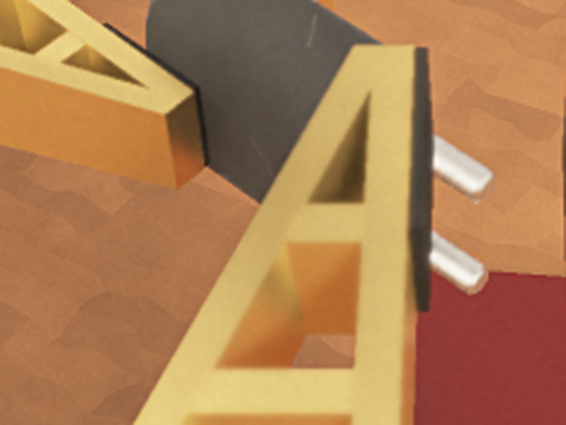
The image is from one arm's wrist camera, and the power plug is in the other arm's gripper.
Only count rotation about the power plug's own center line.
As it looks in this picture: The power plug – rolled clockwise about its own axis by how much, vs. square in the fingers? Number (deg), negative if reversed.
0
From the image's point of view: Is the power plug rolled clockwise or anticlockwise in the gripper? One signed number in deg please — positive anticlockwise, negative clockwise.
0
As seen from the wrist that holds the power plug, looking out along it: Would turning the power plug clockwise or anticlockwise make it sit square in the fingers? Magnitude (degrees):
0 deg
